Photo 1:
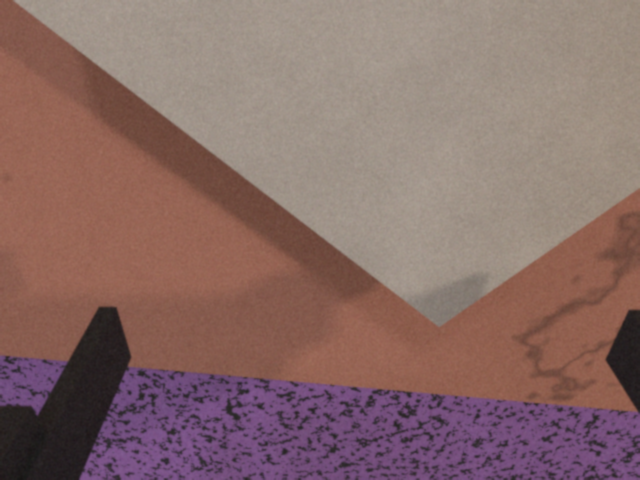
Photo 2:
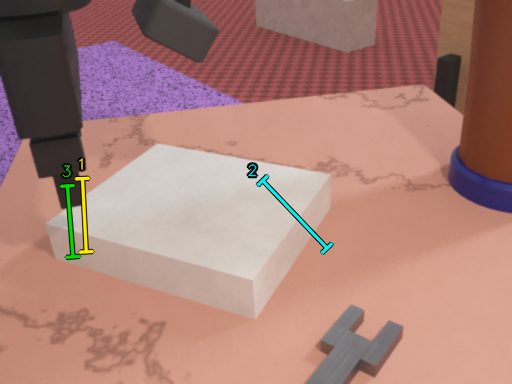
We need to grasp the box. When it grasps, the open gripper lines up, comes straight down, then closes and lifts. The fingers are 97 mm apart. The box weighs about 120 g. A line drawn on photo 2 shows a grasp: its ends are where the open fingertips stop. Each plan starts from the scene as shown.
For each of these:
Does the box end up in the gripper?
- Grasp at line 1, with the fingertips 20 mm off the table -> No.
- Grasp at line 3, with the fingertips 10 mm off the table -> No.
